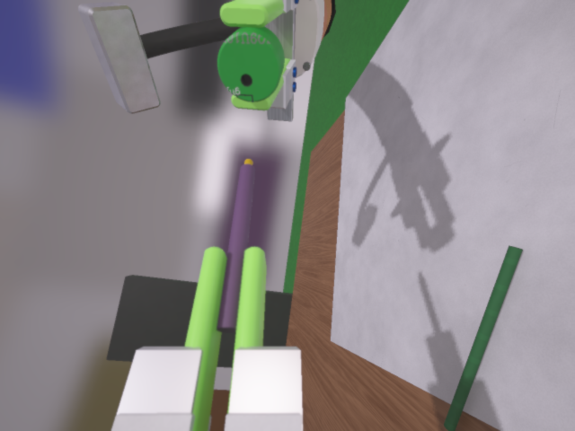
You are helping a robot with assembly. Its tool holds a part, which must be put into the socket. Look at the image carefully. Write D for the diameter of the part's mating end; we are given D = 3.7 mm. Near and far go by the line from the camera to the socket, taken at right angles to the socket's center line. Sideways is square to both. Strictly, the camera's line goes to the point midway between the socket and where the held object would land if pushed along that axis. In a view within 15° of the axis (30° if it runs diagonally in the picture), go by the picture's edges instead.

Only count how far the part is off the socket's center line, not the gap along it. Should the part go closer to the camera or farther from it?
Closer

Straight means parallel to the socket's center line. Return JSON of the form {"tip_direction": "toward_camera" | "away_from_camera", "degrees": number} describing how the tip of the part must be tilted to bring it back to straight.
{"tip_direction": "away_from_camera", "degrees": 7}

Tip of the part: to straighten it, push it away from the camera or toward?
Away

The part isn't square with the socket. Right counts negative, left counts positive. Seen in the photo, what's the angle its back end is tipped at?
-8°

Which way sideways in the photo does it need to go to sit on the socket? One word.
left

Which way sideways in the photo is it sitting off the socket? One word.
right
